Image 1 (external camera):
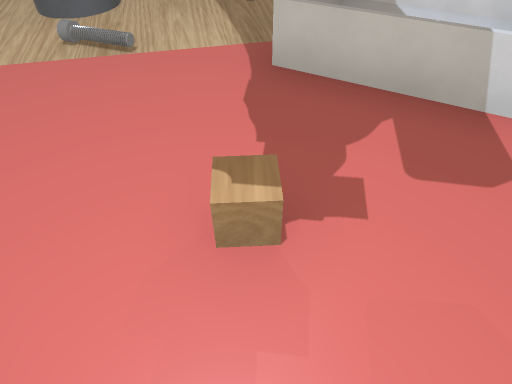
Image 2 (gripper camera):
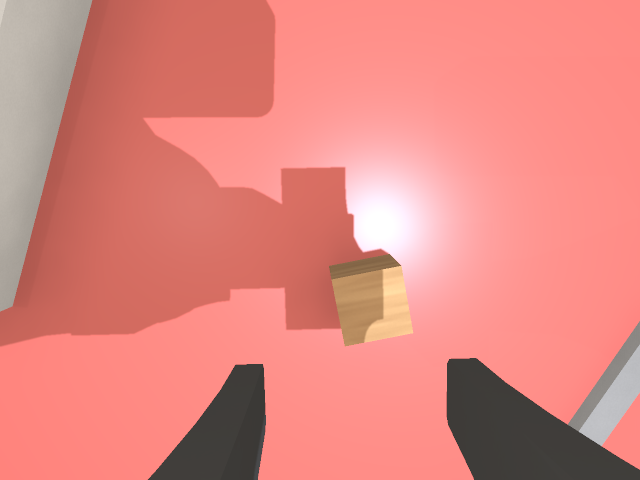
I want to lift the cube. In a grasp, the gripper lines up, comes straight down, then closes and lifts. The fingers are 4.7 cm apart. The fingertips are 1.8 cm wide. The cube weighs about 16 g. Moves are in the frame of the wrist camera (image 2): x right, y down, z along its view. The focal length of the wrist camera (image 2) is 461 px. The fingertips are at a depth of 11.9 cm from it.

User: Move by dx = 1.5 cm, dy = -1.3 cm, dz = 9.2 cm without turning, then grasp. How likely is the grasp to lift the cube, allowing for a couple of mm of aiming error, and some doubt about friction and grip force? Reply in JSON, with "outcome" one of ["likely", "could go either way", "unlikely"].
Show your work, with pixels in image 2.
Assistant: Open fingertips: (320, 298) and (423, 296)
Their height above the table: 1.2 cm
Way in: clear.
The fingers overlap it by 1.8 cm from their tips.
Width at the pads: 3.2 cm
Once gripped, the pads press on it head-on.
Weight: about 16 g
Center of mass: (368, 297), 0.1 cm horizontally from the middle of where it's gripped
The pads can hold that.
Answer: {"outcome": "likely"}

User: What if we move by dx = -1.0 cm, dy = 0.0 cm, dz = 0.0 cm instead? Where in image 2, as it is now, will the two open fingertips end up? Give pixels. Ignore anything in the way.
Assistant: (224, 394) and (406, 389)

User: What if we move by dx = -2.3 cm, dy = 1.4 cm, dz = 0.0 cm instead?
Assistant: (174, 448) and (357, 442)

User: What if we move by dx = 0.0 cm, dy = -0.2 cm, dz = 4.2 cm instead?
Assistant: (279, 349) and (413, 345)

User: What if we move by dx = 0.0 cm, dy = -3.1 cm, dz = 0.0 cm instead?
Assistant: (264, 274) and (446, 269)
